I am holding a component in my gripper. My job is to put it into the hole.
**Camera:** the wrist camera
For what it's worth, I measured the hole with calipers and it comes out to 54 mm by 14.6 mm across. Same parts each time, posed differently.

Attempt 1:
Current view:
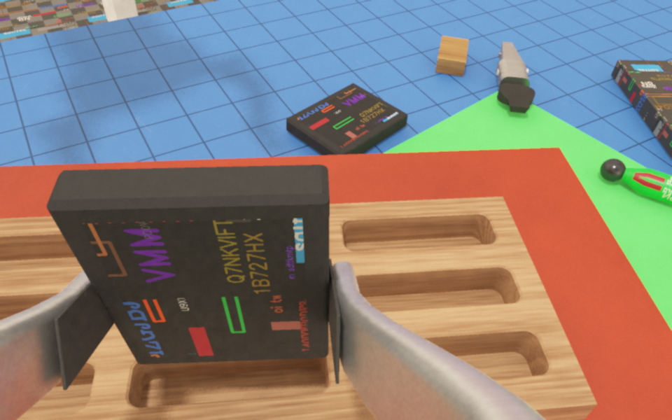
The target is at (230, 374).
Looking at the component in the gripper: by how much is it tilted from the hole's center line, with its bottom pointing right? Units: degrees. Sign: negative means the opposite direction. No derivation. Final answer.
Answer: 3
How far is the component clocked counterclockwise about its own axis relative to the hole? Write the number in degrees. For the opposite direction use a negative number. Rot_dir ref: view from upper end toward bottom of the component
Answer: -3
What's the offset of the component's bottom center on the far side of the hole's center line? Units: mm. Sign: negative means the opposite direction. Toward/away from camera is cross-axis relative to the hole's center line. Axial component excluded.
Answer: 2
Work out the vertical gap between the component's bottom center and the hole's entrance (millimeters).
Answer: 11 mm

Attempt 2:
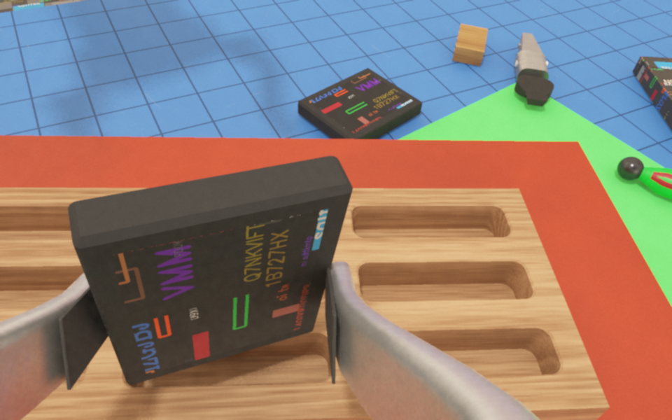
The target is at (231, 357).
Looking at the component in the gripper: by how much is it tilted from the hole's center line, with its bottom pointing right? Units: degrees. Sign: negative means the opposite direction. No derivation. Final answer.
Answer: -4
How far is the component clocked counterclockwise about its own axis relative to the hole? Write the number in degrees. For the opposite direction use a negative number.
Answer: 18
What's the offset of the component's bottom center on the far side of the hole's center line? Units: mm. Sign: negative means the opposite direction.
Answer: 3
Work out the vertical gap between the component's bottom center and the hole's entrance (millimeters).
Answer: 4 mm

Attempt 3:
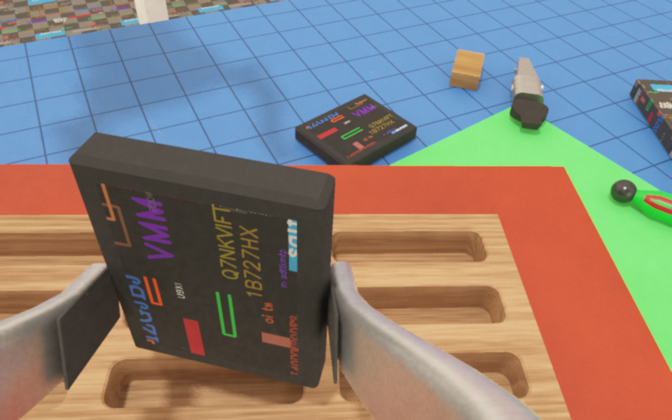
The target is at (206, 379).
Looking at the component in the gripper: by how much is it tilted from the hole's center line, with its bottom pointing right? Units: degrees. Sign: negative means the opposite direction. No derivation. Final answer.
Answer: -1
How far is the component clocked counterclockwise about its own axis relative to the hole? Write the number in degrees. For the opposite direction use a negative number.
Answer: -16
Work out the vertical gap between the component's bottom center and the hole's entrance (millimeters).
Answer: 14 mm

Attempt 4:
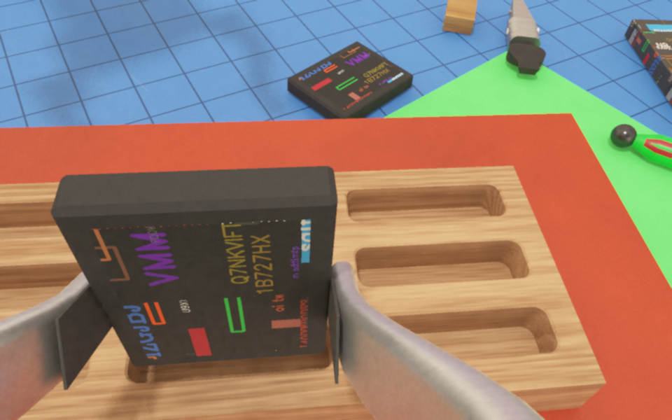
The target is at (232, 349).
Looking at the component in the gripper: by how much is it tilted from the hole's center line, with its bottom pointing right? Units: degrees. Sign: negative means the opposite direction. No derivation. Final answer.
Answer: 0
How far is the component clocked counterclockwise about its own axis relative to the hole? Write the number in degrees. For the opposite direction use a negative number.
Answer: 0
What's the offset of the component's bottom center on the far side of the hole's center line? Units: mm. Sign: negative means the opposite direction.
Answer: 0
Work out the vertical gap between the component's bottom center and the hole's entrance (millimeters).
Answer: 3 mm

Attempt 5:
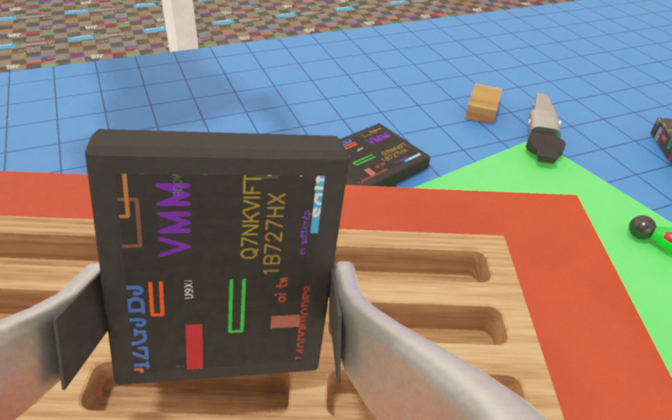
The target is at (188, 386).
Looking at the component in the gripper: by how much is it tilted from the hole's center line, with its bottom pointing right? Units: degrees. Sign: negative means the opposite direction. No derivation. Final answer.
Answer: -7
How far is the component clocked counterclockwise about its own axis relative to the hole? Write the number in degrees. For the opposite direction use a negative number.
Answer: 11
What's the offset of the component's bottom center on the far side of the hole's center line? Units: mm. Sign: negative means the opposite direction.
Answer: -4
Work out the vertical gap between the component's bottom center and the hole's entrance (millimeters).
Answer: 11 mm

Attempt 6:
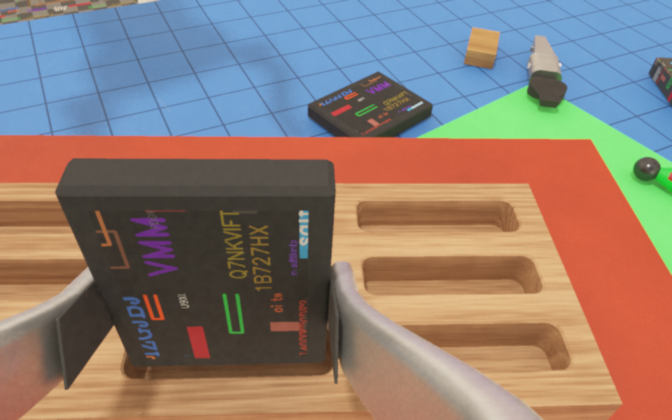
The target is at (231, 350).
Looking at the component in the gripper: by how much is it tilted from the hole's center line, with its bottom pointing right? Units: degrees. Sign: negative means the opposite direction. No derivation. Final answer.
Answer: 0
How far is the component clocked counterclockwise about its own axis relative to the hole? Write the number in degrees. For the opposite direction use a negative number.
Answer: 0
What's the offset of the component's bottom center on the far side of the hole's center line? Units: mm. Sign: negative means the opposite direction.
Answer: 0
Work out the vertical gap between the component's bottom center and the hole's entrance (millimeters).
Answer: 0 mm

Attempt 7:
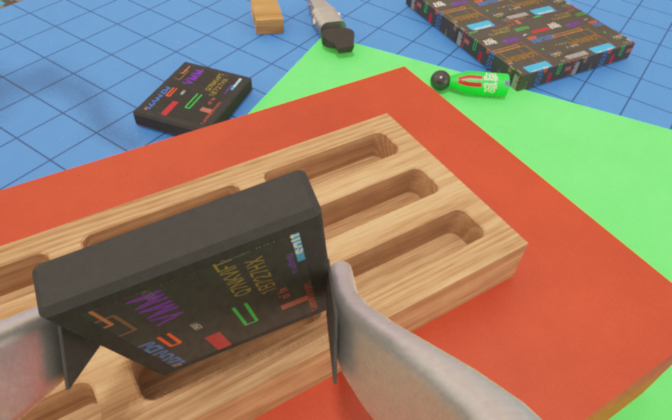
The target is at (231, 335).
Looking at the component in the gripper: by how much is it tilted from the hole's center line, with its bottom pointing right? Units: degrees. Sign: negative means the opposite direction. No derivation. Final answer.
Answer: 9
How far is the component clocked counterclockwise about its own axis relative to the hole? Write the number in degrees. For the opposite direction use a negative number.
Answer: -10
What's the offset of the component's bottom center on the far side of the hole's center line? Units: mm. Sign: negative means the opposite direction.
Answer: -1
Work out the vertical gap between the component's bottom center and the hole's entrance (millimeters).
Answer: 6 mm

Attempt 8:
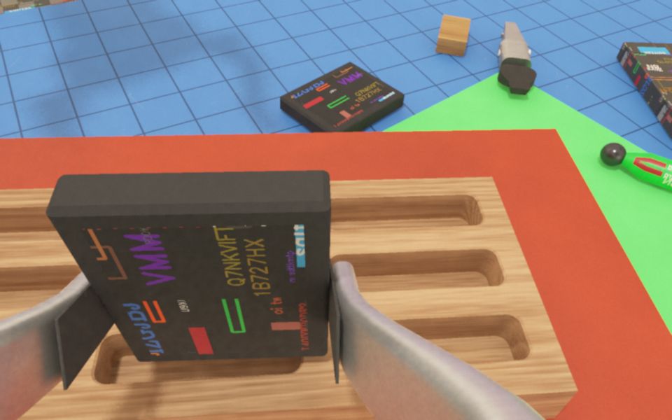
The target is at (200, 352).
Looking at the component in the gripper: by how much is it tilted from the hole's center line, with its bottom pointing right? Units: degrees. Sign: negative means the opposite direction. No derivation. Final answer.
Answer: 3
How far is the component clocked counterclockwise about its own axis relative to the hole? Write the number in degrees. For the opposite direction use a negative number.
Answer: -2
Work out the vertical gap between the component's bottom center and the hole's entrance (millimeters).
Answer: 4 mm
